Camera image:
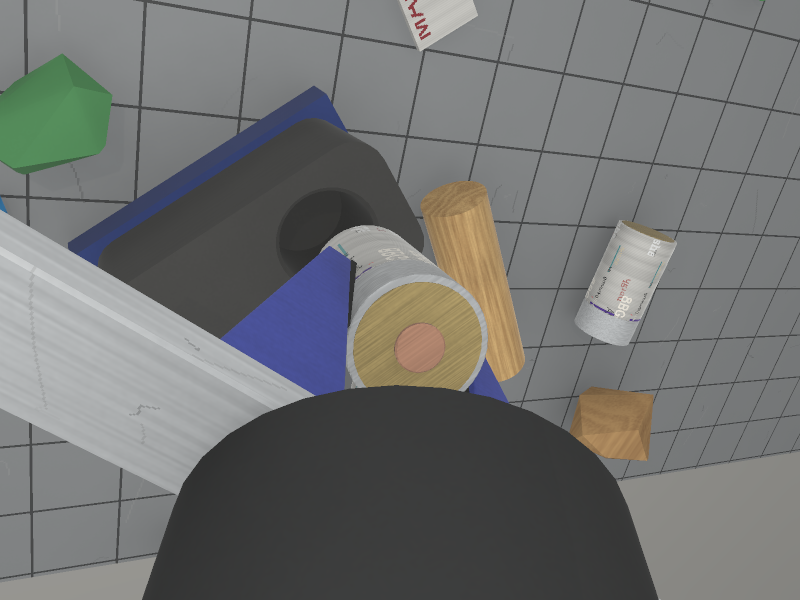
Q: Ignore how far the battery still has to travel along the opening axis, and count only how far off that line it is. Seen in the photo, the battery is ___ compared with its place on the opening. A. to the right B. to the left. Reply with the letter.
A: A

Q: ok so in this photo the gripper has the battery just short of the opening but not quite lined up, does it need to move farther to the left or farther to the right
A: farther to the left

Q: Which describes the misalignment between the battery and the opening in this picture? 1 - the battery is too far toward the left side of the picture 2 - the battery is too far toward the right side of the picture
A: 2

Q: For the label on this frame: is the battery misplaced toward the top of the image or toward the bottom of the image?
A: Bottom

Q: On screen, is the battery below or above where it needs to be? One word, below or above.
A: below

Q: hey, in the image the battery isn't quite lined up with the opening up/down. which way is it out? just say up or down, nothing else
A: down

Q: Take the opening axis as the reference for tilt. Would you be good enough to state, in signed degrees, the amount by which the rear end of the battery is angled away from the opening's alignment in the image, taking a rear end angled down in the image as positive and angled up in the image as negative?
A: -7°

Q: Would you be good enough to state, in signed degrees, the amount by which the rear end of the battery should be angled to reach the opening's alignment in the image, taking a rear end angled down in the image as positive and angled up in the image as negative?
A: +7°

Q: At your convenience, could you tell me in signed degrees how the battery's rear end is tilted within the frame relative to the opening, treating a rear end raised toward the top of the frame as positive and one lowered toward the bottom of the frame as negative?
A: +7°

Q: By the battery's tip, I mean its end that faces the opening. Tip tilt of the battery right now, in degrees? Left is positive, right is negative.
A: -8°

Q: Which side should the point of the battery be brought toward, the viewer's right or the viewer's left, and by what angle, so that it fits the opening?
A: The viewer's left, 8°
